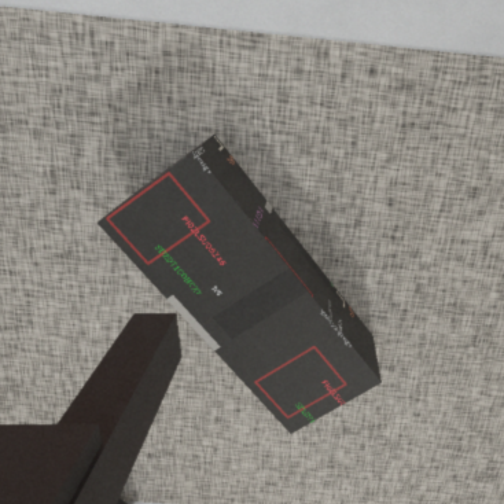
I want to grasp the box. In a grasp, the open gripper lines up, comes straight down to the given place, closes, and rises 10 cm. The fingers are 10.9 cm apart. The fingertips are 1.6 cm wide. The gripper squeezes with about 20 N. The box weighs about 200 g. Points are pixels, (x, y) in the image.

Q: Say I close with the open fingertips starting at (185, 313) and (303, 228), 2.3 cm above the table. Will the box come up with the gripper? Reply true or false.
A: true
